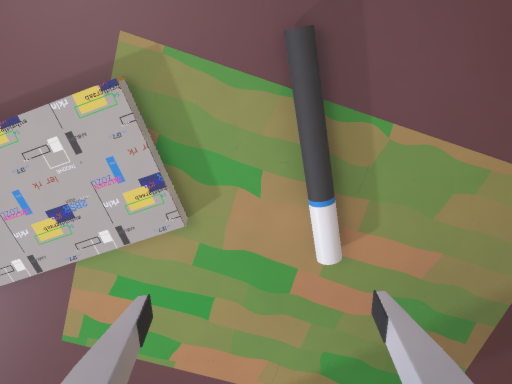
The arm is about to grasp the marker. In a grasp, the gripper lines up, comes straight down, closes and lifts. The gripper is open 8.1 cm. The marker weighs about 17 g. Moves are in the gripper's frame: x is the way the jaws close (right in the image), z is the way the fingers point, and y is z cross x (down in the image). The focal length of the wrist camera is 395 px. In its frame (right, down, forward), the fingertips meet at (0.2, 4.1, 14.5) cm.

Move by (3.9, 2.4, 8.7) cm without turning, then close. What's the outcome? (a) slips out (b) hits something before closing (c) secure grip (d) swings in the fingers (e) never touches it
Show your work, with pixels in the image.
Open fingertips: (258, 246) and (394, 243)
Their height above the table: 2.4 cm
Way in: clear.
Between the pads: nothing. They close 0.8 cm short of it.
Answer: e

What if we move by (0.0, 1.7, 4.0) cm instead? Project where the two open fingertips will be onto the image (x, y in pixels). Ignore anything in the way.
(176, 283) and (346, 279)

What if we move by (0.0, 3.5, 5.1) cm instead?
(183, 300) and (339, 297)
